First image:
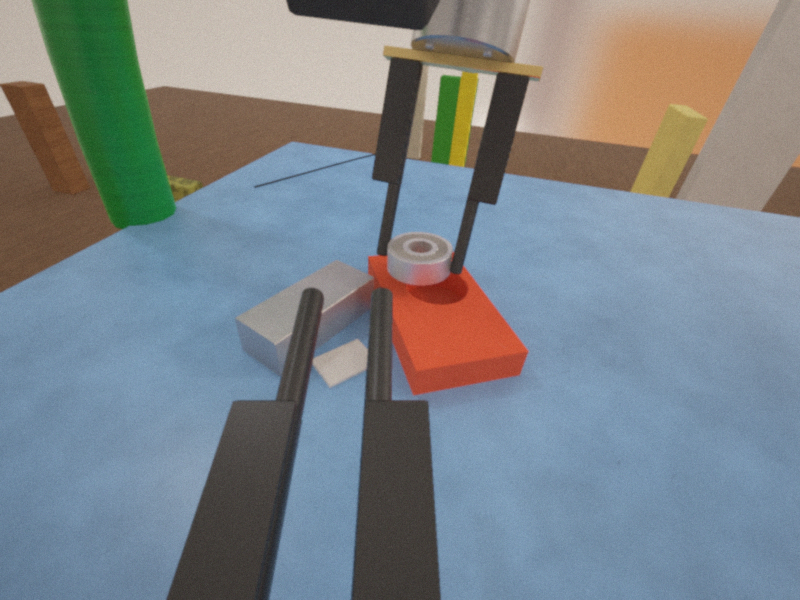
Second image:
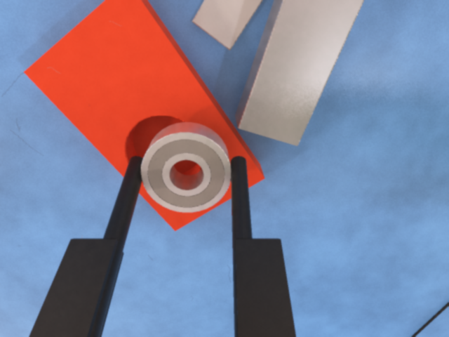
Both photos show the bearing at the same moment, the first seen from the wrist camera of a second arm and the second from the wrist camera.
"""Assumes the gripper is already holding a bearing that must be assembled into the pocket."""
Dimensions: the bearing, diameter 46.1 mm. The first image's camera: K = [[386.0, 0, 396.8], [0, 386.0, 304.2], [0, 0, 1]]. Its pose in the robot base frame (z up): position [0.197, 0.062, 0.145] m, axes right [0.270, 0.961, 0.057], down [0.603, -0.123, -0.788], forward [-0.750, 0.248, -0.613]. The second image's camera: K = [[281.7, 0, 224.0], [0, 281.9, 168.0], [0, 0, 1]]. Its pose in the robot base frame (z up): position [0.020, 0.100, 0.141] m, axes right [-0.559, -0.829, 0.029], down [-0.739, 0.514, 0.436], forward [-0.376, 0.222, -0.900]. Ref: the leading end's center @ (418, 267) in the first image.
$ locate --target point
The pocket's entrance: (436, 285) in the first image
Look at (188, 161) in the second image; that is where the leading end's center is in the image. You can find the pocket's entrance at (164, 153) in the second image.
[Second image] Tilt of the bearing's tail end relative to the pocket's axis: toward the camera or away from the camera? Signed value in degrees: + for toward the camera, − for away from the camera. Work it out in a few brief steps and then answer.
If it were straight, the bearing would be seen about 25° from end-on
It's seen about 25° from end-on
Its tail end leans 25 - 25 = 0°
Answer: 0
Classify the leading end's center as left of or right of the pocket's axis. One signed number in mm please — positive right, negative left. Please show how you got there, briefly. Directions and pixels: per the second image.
Leading end at (188, 161), pocket at (164, 153)
Gap along the axis ≈ 11.2 mm
Pushed straight in, it lands at (190, 153)
Its miss has a component of 24.2 px right
Scale that way ≈ 1.69 px/mm
Offset = 24.2 / 1.69 = 14.3 mm
Answer: +14.3
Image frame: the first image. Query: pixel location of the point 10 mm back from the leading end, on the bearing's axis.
(419, 255)
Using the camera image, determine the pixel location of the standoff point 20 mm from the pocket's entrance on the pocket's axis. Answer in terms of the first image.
(440, 261)
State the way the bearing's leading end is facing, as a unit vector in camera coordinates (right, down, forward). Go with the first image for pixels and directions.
[-0.03, 0.80, 0.61]
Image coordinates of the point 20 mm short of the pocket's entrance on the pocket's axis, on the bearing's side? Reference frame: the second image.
(158, 167)
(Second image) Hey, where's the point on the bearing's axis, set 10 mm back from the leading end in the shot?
(187, 169)
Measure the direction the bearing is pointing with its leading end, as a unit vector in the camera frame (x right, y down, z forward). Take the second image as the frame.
[-0.06, -0.43, 0.90]
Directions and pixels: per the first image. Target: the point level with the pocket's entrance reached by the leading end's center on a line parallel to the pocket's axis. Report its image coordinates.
(417, 280)
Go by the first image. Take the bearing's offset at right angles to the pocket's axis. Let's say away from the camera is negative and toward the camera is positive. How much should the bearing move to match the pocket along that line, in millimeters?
+3.3 mm
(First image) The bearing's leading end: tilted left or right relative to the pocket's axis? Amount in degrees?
2° right
